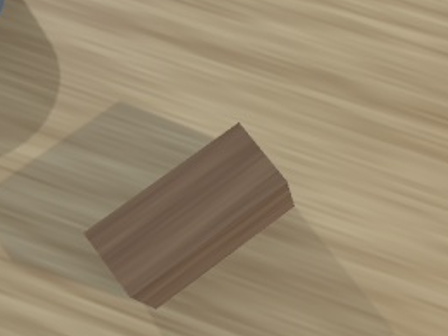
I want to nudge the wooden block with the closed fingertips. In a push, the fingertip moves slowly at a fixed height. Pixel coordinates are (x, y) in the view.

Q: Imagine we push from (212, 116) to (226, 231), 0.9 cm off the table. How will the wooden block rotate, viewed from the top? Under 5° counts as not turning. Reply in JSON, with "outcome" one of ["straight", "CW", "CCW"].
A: {"outcome": "CW"}

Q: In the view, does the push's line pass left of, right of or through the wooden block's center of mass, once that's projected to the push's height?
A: Right of it

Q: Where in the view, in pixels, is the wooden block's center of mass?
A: (196, 218)
